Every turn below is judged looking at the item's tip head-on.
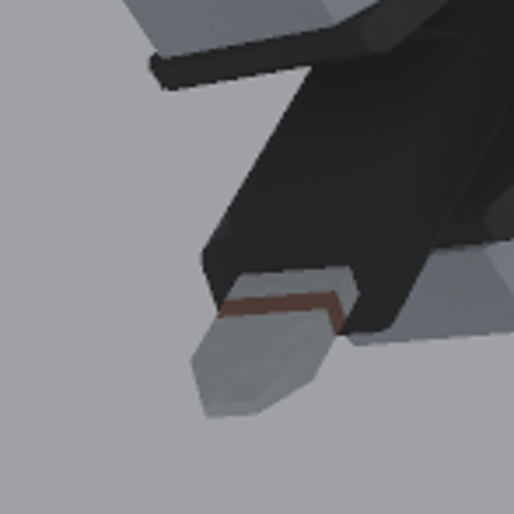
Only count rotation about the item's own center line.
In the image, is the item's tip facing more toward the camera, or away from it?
Toward

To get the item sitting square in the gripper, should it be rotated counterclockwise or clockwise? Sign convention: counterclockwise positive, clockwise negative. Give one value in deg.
19
